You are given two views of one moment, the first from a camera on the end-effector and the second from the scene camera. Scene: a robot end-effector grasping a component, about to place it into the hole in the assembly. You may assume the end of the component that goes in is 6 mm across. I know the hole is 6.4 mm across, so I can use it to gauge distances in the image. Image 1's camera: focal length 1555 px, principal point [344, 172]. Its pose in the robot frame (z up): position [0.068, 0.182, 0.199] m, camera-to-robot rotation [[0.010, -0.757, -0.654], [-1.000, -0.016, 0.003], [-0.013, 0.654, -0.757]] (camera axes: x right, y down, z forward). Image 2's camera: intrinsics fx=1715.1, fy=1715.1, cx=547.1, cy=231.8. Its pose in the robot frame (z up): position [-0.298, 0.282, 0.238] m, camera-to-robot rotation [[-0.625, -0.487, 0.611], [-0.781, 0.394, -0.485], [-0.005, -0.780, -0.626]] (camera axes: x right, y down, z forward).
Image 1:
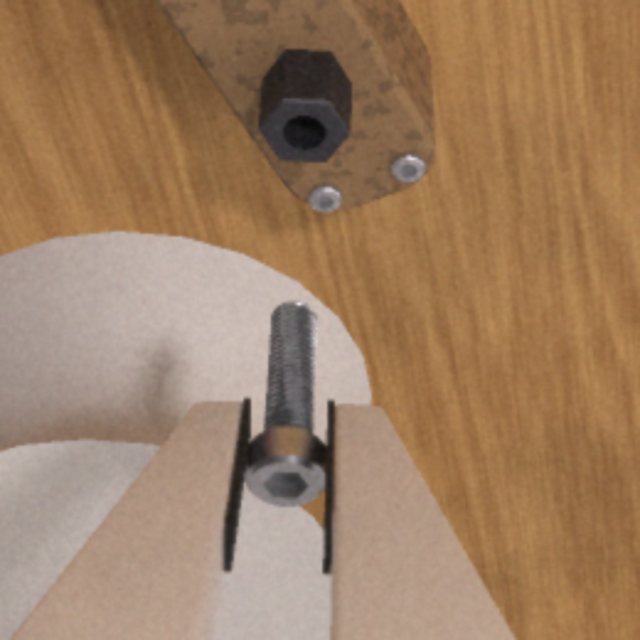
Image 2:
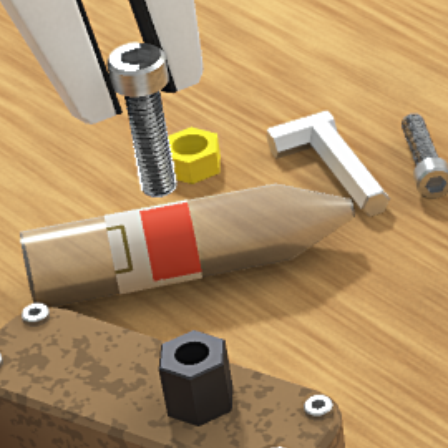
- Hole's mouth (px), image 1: [304, 132]
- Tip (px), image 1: [294, 316]
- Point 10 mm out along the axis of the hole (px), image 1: [302, 177]
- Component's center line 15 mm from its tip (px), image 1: [289, 407]
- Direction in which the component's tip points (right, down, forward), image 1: [0.01, -0.65, 0.76]
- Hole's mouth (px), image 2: [191, 353]
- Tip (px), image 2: [159, 187]
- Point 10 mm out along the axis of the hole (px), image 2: [184, 312]
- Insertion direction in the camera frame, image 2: [0.00, 0.78, 0.63]
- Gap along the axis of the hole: 37.7 mm
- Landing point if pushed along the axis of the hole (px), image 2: [189, 350]
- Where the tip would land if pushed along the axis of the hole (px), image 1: [304, 128]
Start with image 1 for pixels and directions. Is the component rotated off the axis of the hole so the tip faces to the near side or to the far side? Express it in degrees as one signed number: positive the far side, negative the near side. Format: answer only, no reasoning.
0.0
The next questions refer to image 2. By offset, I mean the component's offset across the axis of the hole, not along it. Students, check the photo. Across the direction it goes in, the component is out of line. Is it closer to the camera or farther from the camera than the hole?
Farther
